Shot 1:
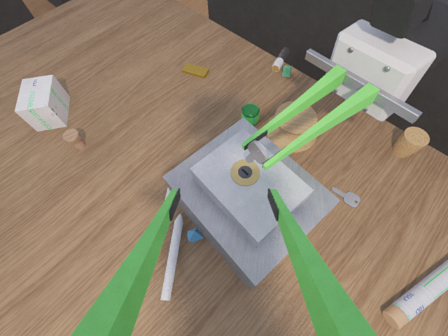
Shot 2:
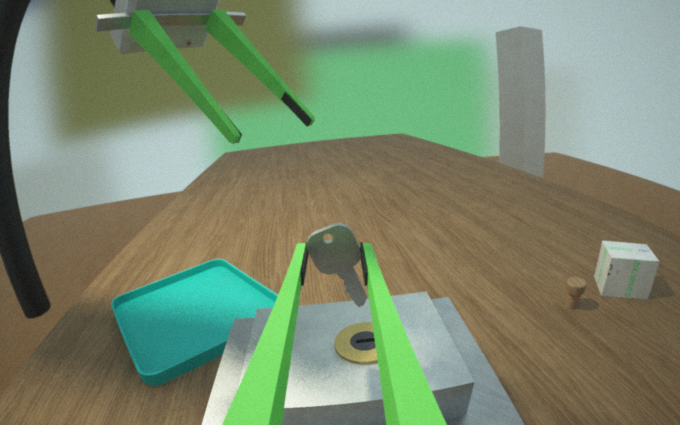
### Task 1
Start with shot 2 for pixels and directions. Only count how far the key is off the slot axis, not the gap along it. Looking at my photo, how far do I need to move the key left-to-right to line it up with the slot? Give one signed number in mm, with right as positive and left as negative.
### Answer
+1.0 mm
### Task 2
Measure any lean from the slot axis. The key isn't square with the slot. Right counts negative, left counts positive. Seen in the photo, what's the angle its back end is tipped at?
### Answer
19°
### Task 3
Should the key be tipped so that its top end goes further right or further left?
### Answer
right
